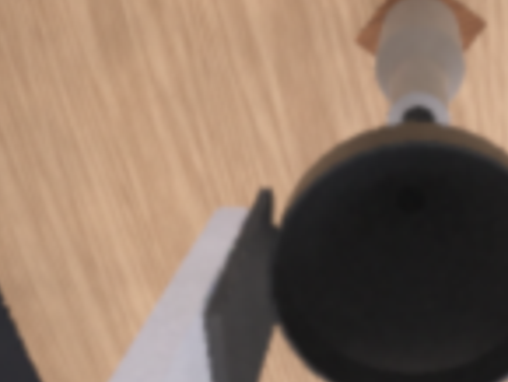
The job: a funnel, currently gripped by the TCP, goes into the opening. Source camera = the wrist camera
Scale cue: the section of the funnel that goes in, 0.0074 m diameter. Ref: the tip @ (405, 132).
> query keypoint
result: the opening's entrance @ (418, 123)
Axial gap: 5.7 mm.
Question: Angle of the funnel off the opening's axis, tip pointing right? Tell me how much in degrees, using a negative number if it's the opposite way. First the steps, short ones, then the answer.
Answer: Tip at (405, 132)
50 mm back along its center line: (411, 204)
If it were straight, that would be at (399, 222)
The difference has a component of 11.3 px right
At about 5.36 px/mm, that's 11.3 / 5.36 = 2.1 mm
Its back end leans asin(2.1 / 50) = 2° that way, so its tip points left
Final answer: -2

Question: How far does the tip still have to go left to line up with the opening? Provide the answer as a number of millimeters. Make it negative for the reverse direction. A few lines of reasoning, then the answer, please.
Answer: Tip at (405, 132), opening at (418, 123)
Gap along the axis ≈ 5.7 mm
Pushed straight in, it lands at (406, 124)
Its miss has a component of 12.2 px left
Scale that way ≈ 3.98 px/mm
Offset = 12.2 / 3.98 = 3.1 mm
Final answer: -3.1

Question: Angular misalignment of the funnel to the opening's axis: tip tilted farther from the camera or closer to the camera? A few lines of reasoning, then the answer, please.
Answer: If it were straight, the funnel would be seen about 20° from end-on
It's seen about 16° from end-on
Its back end leans 20 - 16 = 4° closer to the camera, so its tip points farther from the camera
Final answer: Farther
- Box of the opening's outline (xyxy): [400, 105, 436, 140]
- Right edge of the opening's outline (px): (436, 123)
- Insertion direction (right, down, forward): [0.05, -0.39, 0.92]
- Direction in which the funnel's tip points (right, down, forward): [0.01, -0.32, 0.95]
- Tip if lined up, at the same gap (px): (418, 130)
